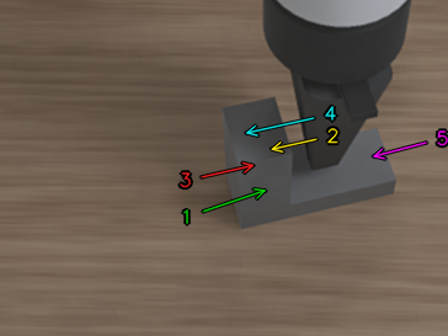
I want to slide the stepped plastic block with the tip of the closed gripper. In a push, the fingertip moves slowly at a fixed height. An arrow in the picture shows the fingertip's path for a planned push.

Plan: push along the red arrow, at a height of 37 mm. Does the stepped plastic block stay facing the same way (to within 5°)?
Yes
